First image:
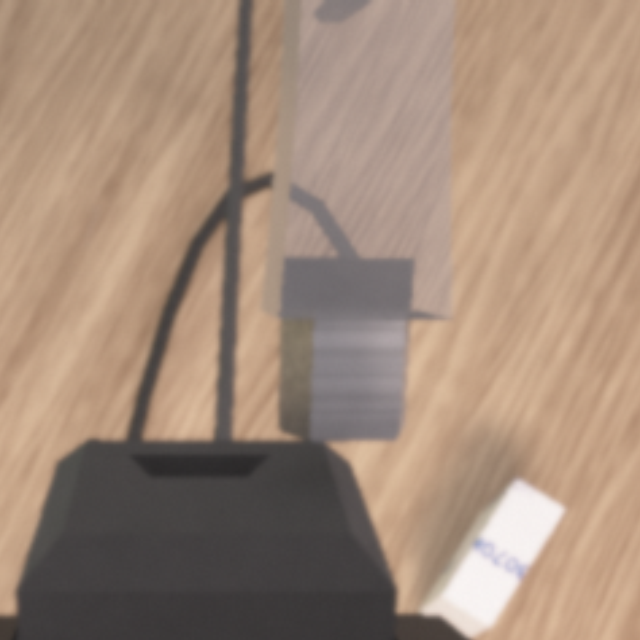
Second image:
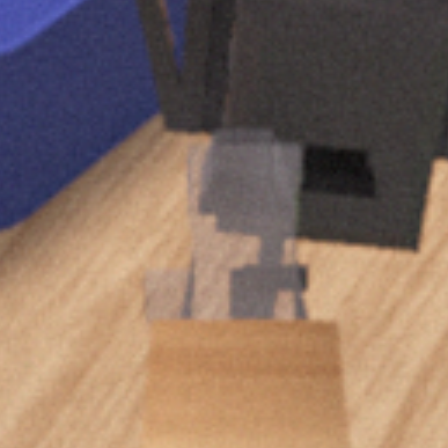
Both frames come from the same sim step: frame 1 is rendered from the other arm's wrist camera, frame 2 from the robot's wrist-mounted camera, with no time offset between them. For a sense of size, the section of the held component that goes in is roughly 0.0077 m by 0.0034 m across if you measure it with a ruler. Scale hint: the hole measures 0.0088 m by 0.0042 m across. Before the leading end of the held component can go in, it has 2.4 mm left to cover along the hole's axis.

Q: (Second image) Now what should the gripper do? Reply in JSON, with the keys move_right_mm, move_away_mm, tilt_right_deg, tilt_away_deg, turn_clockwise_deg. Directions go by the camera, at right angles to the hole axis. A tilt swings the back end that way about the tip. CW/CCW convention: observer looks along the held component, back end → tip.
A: {"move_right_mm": 7.8, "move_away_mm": 4.0, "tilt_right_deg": 2, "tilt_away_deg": -7, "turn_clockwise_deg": 6}
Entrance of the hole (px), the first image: (199, 465)
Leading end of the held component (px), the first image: (348, 436)
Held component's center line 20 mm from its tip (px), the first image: (364, 53)
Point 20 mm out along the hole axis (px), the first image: (199, 97)
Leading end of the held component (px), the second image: (243, 148)
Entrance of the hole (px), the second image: (335, 171)
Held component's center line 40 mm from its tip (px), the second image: (244, 381)
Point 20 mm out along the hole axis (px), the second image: (351, 242)
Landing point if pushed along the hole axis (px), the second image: (243, 141)
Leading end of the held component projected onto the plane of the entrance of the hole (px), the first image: (345, 475)
